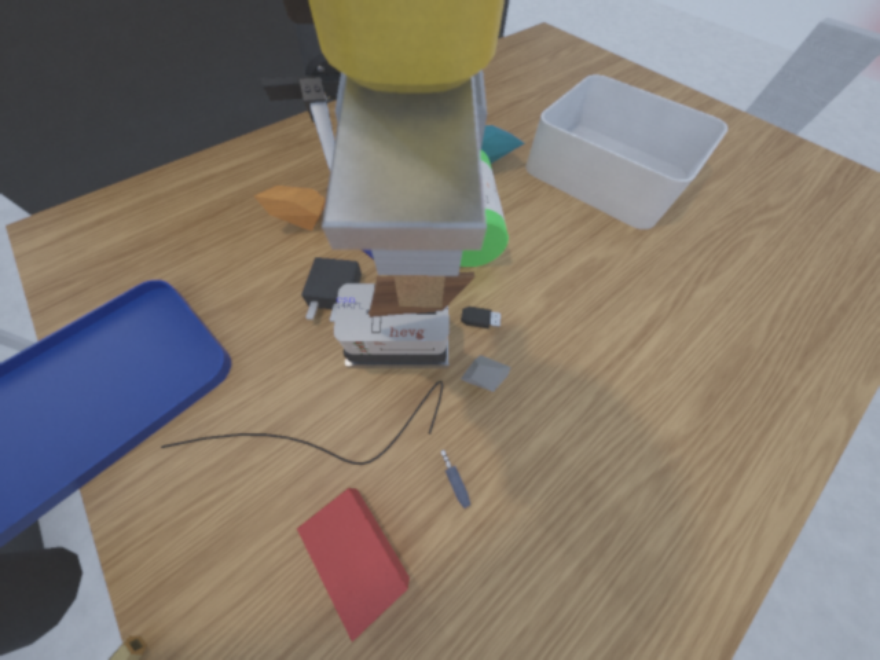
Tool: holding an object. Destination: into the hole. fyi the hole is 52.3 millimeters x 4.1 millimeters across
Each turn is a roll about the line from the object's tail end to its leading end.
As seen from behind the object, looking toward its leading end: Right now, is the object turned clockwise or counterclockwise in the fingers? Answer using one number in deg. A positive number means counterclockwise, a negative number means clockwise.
11
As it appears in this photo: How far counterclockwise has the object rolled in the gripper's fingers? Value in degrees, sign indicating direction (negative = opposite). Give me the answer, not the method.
11
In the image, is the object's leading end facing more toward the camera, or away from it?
Away
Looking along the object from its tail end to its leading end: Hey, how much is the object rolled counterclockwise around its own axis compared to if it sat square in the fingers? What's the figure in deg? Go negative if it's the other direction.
11
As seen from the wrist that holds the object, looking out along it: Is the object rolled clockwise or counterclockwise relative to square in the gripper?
Counterclockwise
